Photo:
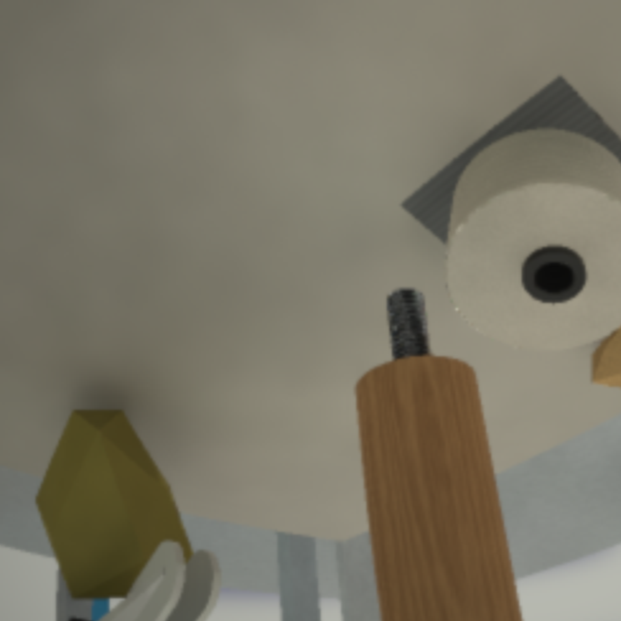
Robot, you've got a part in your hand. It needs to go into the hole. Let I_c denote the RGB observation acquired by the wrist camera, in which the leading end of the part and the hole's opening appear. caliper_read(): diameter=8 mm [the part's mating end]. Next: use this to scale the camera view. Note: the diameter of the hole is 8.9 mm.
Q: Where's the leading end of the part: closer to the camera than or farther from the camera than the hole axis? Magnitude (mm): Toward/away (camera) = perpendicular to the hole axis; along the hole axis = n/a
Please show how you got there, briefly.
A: Leading end at (404, 297), hole at (554, 278)
Gap along the axis ≈ 11.2 mm
Pushed straight in, it lands at (411, 264)
Its miss has a component of 6.8 px closer to the camera
Scale that way ≈ 3.55 px/mm
Offset = 6.8 / 3.55 = 1.9 mm
=> 1.9 mm closer
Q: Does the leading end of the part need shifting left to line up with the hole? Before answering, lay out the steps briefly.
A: Leading end at (404, 297), hole at (554, 278)
Gap along the axis ≈ 11.2 mm
Pushed straight in, it lands at (411, 264)
Its miss has a component of 144.1 px left
Scale that way ≈ 4.5 px/mm
Offset = 144.1 / 4.5 = 32.0 mm
=> No
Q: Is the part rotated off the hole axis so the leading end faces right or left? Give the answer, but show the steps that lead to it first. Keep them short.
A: Leading end at (404, 297)
50 mm back along its center line: (438, 536)
If it were straight, that would be at (366, 510)
The difference has a component of 64.5 px right
At about 6.12 px/mm, that's 64.5 / 6.12 = 10.5 mm
Its rear end leans asin(10.5 / 50) = 12° that way, so its leading end points left
=> Left
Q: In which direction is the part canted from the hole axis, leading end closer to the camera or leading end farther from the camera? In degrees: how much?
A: 16 degrees closer
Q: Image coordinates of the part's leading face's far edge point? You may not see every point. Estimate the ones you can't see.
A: (405, 307)
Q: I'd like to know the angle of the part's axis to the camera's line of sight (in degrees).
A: 56
